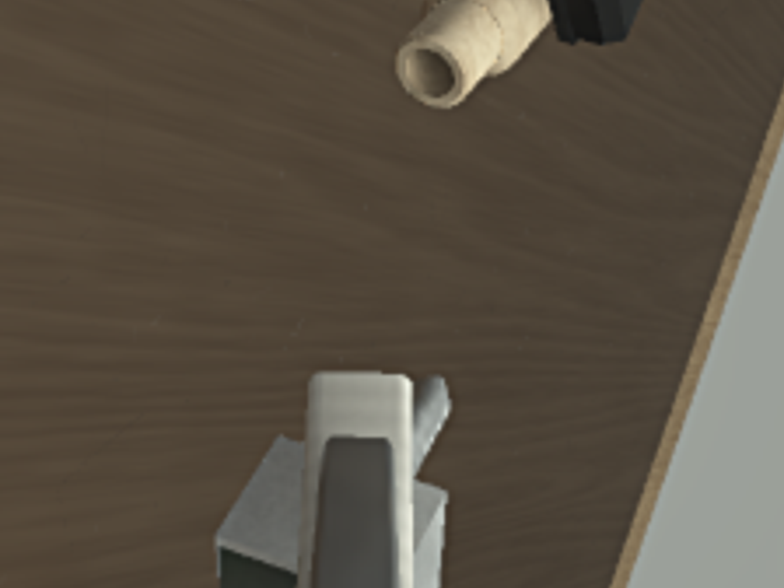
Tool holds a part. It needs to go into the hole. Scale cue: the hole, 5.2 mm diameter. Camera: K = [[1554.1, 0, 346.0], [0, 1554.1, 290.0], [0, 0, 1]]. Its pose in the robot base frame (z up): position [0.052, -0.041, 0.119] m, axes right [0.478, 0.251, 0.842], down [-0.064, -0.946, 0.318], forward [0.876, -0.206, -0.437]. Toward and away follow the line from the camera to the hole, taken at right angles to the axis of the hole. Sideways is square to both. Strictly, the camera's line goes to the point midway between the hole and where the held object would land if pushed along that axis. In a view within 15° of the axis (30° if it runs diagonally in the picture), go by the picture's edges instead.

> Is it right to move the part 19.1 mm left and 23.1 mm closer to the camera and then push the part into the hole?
Not yet. Swing the part's rear end 5° left and 3° farther from the camera, pivoting on its tip. Then make that move, and slide it straight in.
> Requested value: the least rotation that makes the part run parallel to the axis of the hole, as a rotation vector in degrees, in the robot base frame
[3, -5, 0]
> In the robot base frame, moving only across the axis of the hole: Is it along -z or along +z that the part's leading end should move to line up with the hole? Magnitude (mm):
5.2 mm -z
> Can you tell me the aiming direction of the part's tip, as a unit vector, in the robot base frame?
[0.83, 0.53, -0.16]
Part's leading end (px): [437, 380]
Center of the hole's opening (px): [429, 73]
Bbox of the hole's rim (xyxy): [405, 49, 454, 97]
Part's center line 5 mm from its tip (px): [419, 412]
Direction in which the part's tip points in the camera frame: [0.40, -0.60, 0.69]
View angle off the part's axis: 47°
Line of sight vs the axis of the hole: 41°
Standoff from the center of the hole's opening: 9.5 mm
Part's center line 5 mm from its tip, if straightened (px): [415, 411]
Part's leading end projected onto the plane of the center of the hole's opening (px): [477, 324]
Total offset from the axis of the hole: 30.0 mm
